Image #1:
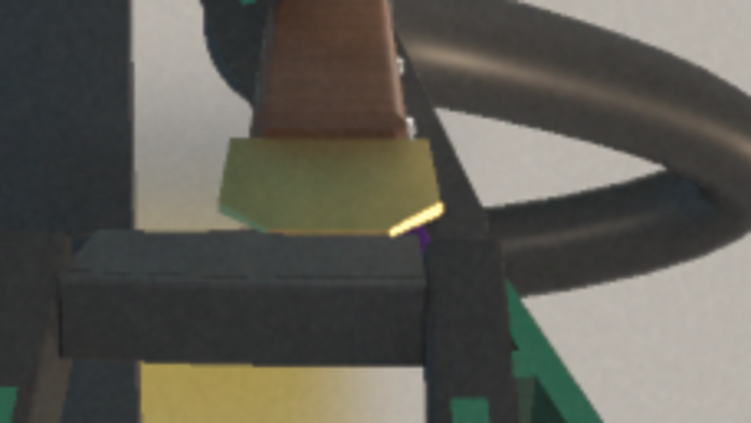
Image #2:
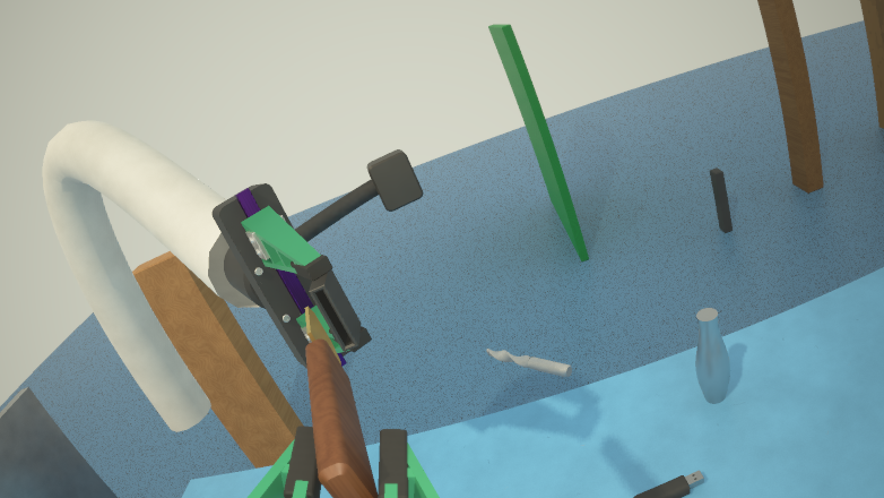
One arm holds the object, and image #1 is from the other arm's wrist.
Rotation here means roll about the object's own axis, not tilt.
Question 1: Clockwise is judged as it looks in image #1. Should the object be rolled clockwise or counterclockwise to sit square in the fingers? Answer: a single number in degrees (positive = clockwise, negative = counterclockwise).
-27
